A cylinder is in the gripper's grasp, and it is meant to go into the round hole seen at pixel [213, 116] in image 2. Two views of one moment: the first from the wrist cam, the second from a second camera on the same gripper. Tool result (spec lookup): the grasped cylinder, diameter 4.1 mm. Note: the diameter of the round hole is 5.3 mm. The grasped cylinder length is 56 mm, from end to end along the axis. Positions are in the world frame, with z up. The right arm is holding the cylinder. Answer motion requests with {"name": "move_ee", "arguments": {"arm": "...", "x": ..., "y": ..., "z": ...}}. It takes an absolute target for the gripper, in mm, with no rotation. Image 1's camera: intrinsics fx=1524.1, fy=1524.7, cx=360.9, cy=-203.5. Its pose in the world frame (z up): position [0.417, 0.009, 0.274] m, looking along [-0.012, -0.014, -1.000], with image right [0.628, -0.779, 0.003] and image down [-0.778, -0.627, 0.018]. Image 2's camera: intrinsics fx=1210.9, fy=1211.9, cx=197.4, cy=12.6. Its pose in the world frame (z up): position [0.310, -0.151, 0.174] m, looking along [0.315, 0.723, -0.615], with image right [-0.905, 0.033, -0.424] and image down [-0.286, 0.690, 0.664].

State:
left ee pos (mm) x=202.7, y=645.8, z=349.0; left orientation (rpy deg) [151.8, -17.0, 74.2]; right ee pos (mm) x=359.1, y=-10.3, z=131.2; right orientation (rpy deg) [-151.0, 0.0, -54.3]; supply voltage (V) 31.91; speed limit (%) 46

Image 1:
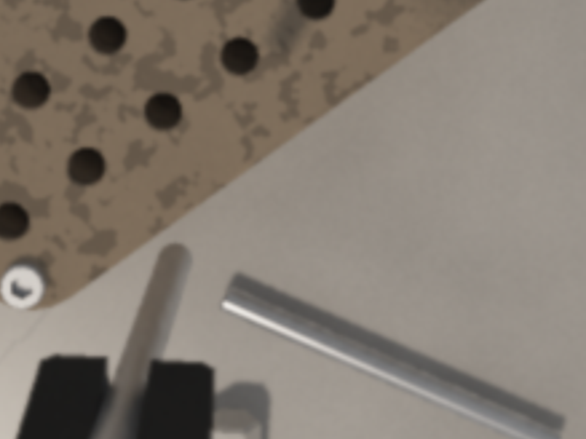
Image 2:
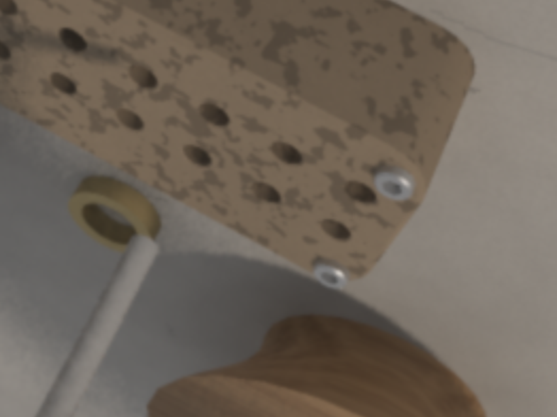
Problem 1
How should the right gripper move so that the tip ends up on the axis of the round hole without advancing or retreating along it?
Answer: {"name": "move_ee", "arguments": {"arm": "right", "x": 363.7, "y": 0.4, "z": 131.2}}
